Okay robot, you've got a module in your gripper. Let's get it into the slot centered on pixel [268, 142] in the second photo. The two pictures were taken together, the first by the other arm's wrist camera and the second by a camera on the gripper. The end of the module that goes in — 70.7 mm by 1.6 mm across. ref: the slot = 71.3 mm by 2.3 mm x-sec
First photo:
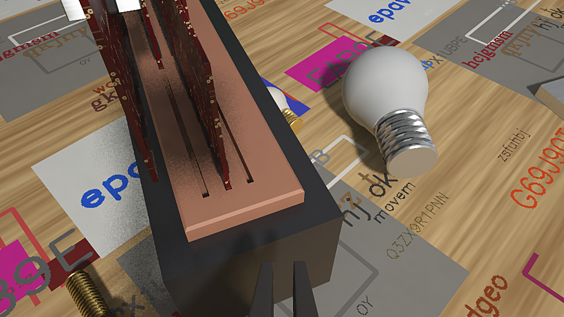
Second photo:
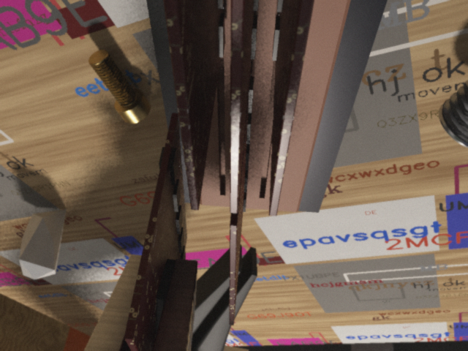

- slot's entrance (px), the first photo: (221, 116)
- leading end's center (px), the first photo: (140, 105)
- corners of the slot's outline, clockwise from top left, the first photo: (196, 68), (201, 66), (253, 179), (247, 181)
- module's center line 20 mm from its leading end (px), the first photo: (123, 56)
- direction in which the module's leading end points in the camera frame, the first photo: [0.00, 0.65, 0.76]
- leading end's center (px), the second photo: (181, 186)
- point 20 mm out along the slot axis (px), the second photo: (265, 192)
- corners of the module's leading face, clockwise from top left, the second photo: (172, 115), (178, 116), (187, 234), (183, 234)
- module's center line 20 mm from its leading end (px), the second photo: (171, 242)
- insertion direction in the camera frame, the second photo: [0.08, -0.82, 0.57]
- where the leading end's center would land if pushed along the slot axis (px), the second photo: (188, 143)
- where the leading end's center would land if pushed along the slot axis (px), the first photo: (153, 141)

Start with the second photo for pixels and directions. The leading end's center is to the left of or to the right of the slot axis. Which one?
left

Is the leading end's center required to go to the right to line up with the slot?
yes

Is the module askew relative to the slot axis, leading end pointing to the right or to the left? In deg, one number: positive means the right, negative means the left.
0

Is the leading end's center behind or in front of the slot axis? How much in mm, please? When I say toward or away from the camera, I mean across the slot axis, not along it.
5 mm behind

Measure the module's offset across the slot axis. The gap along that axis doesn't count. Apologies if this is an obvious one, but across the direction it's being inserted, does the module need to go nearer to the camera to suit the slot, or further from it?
nearer

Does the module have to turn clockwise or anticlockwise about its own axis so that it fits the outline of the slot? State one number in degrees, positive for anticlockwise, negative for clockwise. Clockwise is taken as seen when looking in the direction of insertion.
+2

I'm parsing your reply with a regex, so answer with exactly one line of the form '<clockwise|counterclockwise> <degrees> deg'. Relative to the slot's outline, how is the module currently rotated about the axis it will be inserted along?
clockwise 2 deg
